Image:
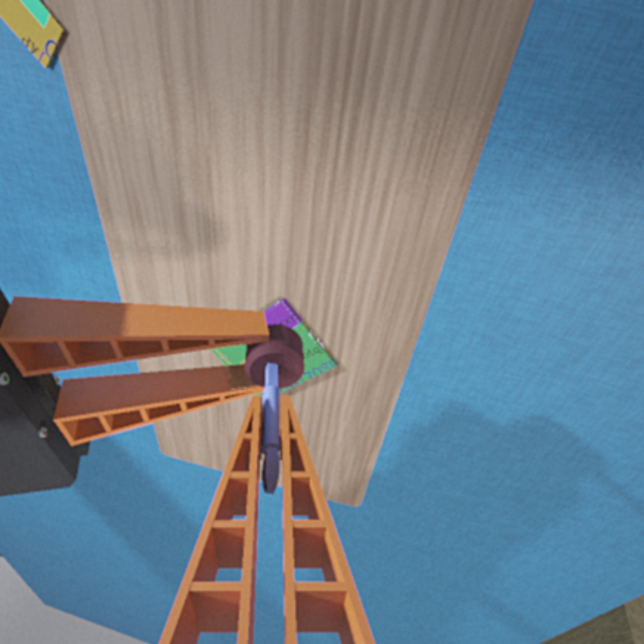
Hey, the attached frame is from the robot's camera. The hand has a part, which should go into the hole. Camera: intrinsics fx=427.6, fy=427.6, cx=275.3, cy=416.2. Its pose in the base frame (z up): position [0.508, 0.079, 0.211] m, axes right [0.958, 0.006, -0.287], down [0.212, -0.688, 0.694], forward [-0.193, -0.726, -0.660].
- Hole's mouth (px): (273, 369)
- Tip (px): (271, 367)
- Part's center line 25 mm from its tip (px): (271, 411)
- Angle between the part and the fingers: 9°
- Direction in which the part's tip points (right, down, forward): [0.00, -0.76, 0.65]
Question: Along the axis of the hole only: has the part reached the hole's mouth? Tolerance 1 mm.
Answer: Yes
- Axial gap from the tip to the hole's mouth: 0.6 mm
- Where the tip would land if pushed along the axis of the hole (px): (271, 366)
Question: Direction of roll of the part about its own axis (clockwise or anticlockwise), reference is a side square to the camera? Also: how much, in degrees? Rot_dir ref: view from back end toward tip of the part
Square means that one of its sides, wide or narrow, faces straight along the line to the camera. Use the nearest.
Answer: Can't tell exactly from this view: probably between 48° clockwise and 0°. A closer look or another angle would help.
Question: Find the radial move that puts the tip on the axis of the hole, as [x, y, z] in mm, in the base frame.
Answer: [0.9, -1.7, -0.4]
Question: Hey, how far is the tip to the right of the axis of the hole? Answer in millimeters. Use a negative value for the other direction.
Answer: -0.9
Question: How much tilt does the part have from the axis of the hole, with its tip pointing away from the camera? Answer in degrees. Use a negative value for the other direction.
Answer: 0
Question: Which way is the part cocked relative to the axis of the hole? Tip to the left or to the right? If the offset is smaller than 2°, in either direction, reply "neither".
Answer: neither
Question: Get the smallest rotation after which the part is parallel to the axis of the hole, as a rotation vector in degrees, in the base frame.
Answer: [0, 0, 0]
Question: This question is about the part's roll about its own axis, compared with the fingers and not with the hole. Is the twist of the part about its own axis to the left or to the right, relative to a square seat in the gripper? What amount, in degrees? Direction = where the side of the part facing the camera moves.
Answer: Can't tell exactly from this view: probably between 24° left and 25° right. I'd look again from closer, or from another side.
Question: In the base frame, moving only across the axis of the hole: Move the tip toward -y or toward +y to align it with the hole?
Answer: -y
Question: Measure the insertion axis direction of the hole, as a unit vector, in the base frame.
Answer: [-0.29, 0.05, -0.96]
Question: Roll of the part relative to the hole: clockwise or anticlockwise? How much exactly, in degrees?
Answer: Can't tell exactly from this view: probably between 42° clockwise and 7° anticlockwise. A closer look or another angle would help.
